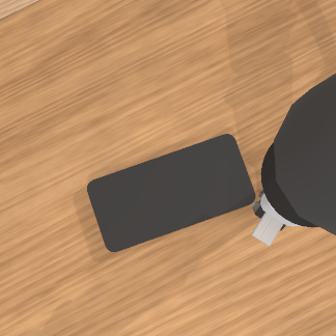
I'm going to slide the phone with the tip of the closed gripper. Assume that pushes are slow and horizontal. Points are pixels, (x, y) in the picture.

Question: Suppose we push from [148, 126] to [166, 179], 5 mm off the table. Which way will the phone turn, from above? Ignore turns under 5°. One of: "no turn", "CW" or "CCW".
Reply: no turn
